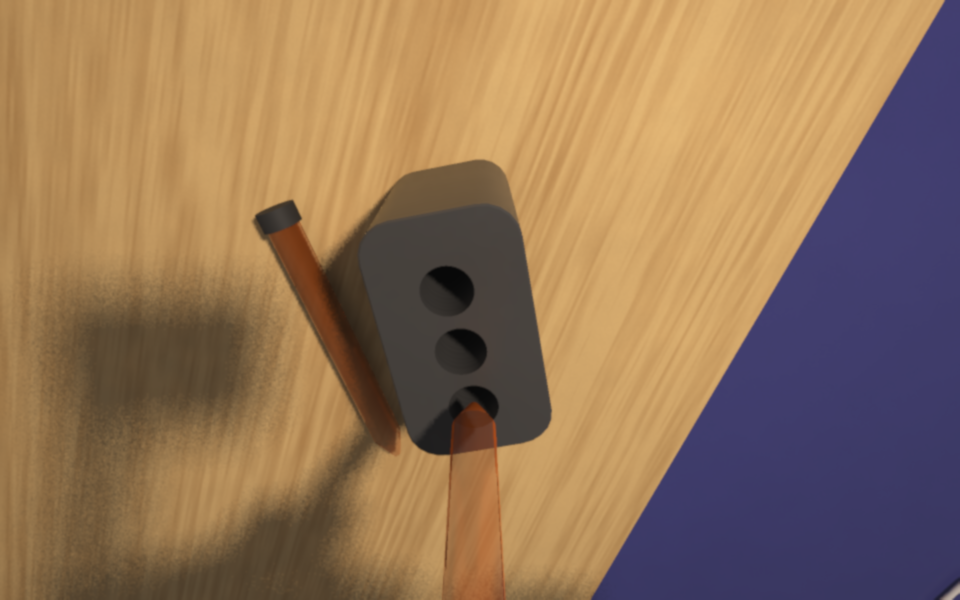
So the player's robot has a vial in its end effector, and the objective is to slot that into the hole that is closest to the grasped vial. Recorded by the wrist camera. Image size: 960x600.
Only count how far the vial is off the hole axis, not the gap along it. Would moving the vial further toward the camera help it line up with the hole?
No

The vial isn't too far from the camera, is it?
No, it isn't.
